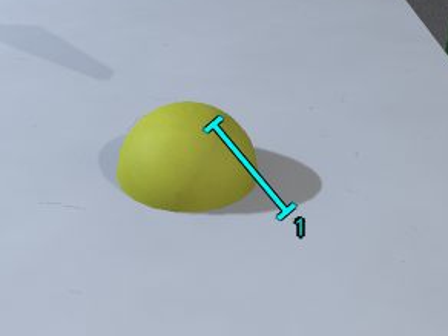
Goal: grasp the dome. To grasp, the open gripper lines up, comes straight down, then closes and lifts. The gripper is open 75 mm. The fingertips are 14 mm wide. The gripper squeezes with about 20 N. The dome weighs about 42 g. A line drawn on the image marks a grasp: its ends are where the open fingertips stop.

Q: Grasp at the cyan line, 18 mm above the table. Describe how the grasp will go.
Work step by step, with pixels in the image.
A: Open fingertips: [213, 124] and [286, 211]
Way in: a finger hits the dome at [200, 102].
Answer: A finger hits the dome on the way in.
